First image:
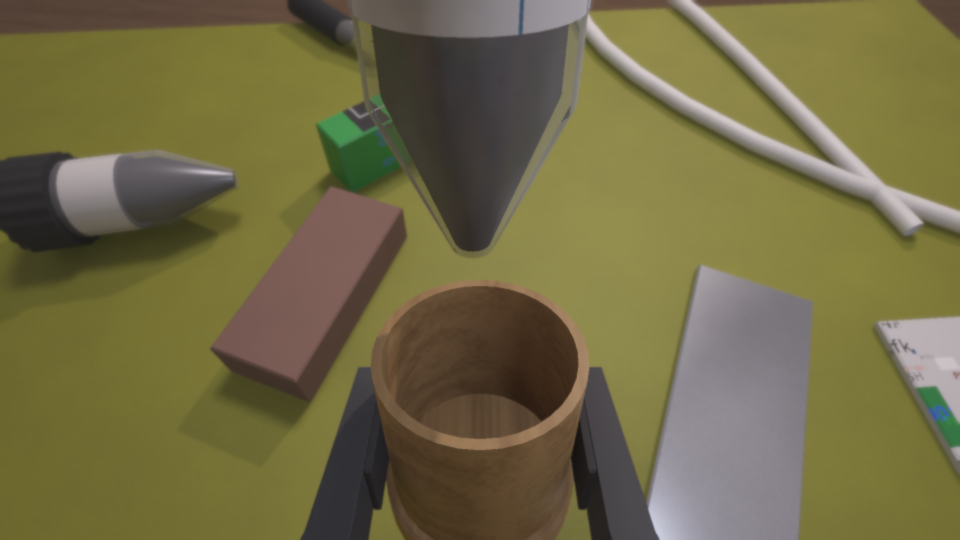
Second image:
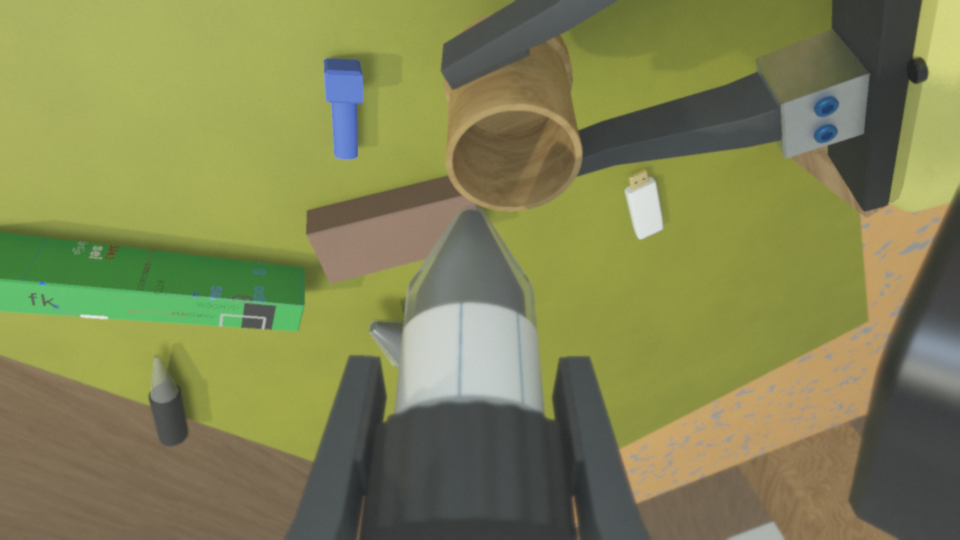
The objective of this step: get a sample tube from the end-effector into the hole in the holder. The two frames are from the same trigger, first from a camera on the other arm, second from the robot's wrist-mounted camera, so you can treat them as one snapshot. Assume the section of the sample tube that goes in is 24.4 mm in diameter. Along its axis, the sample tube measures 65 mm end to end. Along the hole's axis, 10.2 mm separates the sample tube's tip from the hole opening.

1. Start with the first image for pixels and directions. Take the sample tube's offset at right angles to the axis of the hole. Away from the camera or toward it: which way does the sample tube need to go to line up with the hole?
toward
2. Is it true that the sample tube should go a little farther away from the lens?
No
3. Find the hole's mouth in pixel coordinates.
[480, 351]
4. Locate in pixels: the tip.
[472, 244]
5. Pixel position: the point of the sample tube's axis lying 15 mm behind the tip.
[471, 149]
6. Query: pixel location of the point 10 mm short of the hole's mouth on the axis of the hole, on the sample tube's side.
[480, 299]
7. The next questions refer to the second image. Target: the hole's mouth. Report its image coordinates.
[513, 163]
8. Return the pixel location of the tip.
[471, 215]
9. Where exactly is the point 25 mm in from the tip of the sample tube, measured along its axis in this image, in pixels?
[470, 310]
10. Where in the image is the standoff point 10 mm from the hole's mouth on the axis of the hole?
[515, 194]
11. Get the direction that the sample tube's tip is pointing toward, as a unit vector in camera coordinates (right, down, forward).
[-0.01, -0.79, 0.62]
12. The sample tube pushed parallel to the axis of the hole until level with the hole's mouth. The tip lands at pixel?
[471, 183]
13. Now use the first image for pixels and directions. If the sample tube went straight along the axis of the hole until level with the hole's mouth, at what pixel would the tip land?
[473, 296]
